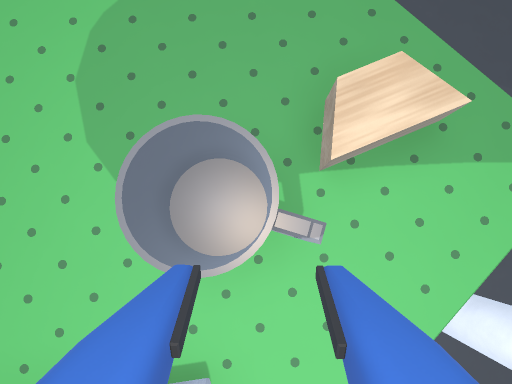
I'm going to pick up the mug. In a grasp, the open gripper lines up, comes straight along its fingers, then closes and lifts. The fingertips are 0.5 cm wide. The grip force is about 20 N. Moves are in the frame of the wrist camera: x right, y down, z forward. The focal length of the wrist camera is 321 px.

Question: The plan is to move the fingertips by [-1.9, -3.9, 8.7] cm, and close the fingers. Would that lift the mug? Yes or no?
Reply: No

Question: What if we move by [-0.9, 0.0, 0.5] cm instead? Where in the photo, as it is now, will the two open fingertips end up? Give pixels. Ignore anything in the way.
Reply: [178, 267] and [288, 267]

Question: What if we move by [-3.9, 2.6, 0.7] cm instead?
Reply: [100, 336] and [207, 337]

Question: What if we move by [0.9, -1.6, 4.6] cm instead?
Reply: [234, 214] and [315, 214]

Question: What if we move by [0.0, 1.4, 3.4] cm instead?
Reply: [214, 282] and [302, 282]
